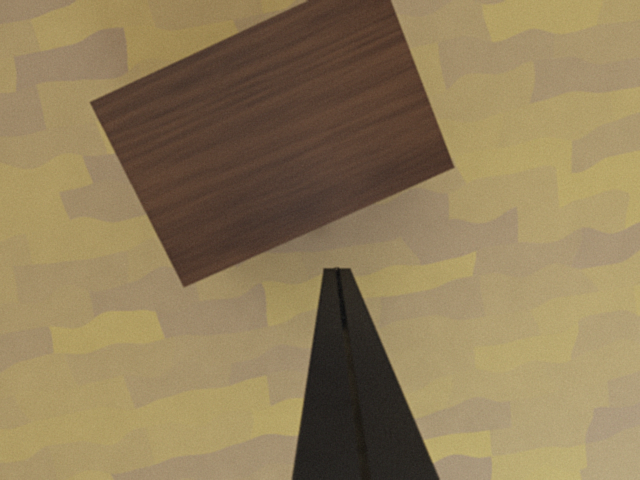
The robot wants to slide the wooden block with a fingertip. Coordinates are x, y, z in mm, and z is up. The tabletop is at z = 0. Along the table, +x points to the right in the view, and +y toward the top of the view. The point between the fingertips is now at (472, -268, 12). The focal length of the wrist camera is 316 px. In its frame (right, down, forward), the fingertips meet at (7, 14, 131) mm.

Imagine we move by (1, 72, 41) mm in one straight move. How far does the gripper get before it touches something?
About 22 mm

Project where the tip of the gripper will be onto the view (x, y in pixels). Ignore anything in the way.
(353, 36)

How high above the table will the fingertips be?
53 mm
